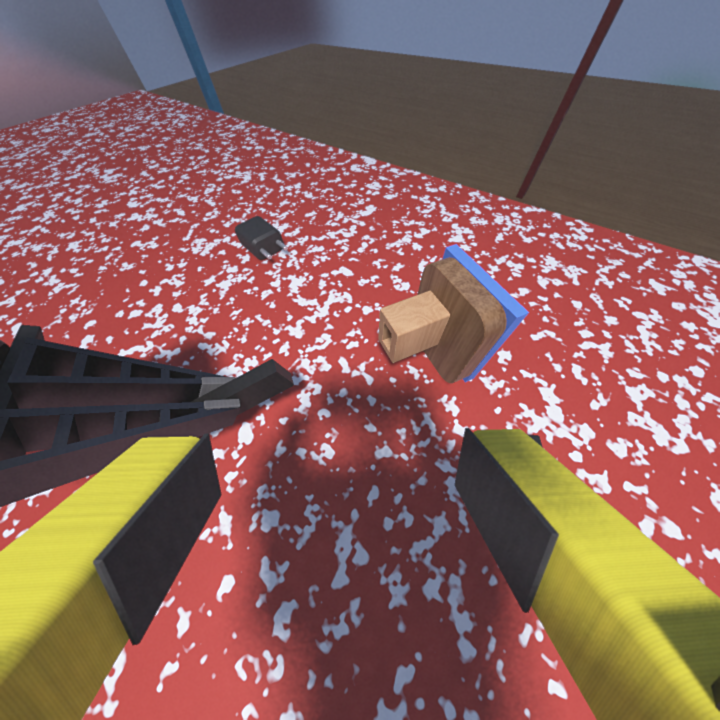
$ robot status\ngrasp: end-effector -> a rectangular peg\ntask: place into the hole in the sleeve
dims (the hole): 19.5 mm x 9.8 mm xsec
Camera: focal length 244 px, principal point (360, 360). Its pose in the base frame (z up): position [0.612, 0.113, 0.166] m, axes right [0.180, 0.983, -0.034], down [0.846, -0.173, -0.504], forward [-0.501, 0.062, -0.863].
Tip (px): (284, 372)
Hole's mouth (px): (386, 337)
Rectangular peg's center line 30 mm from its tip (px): (238, 396)
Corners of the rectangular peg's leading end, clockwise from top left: (273, 359), (290, 372), (293, 383), (276, 371)
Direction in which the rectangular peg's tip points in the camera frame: [0.89, -0.46, -0.05]
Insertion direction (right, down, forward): [0.91, -0.37, 0.18]
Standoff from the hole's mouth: 65.3 mm
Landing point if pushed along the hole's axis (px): (387, 332)
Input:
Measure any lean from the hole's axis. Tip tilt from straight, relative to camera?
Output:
13° toward the camera.
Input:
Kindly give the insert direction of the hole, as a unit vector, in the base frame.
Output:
[-0.23, 0.97, 0.00]
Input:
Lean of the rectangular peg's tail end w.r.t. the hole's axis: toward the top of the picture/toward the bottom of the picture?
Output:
Down
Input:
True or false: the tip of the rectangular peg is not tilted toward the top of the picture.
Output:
False
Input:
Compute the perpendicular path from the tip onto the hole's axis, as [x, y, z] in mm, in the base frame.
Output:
[0.0, 0.0, -5.3]
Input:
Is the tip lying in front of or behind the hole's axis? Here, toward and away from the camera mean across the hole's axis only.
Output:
In front
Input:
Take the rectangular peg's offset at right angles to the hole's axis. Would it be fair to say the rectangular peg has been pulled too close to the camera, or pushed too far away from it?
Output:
pulled
